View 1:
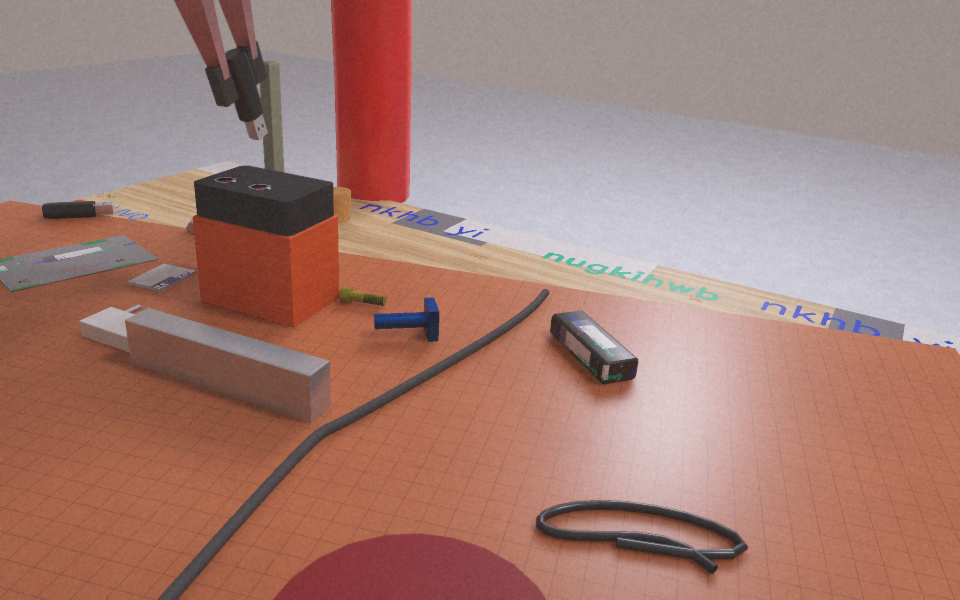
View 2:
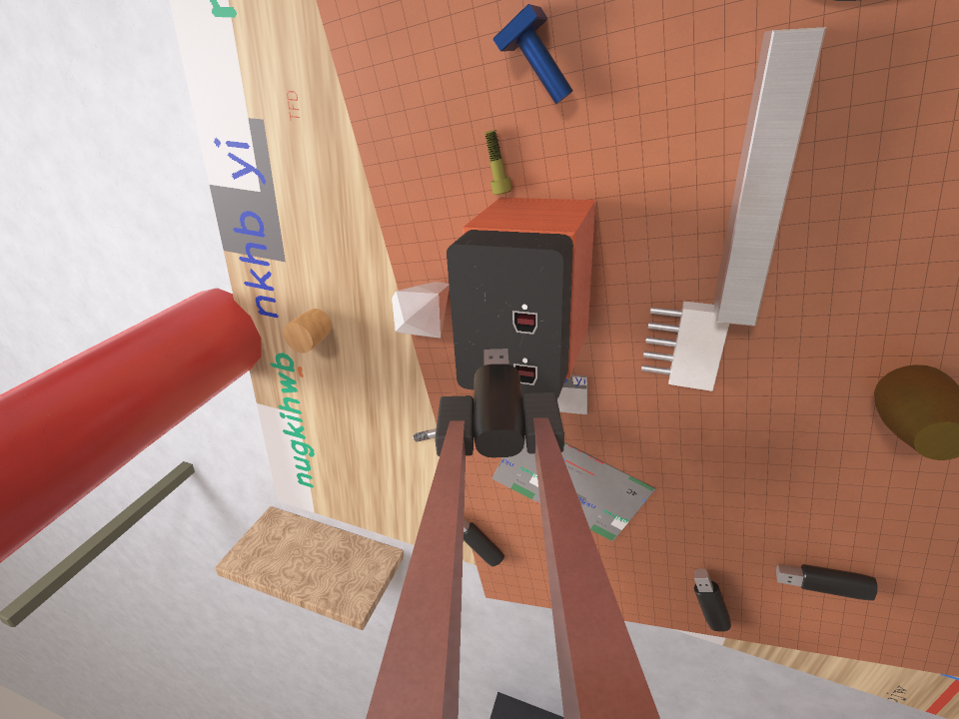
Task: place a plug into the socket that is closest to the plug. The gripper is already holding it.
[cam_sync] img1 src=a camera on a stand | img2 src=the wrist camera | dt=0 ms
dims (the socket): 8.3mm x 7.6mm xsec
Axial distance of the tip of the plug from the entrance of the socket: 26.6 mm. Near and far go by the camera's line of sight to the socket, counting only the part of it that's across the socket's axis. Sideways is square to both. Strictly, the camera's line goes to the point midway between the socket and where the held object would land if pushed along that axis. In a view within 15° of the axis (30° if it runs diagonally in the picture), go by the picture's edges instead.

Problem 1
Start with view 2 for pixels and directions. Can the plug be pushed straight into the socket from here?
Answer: No. Tilt the plug's back end 17 degrees left and 8 degrees away from the camera, pivoting on its tip. Shift the plug 2 mm right and 3 mm toward the camera. Then slide it straight in.
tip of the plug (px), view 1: [258, 136]
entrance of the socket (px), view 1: [258, 186]
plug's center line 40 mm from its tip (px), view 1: [236, 64]
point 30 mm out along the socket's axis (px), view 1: [255, 131]
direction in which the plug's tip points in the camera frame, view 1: [0.08, 0.75, 0.66]
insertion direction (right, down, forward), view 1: [-0.06, 0.91, 0.42]
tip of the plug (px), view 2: [496, 357]
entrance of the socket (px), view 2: [525, 322]
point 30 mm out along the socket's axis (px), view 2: [502, 361]
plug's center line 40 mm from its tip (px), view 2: [499, 431]
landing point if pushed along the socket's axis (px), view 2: [517, 324]
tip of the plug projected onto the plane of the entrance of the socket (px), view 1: [260, 184]
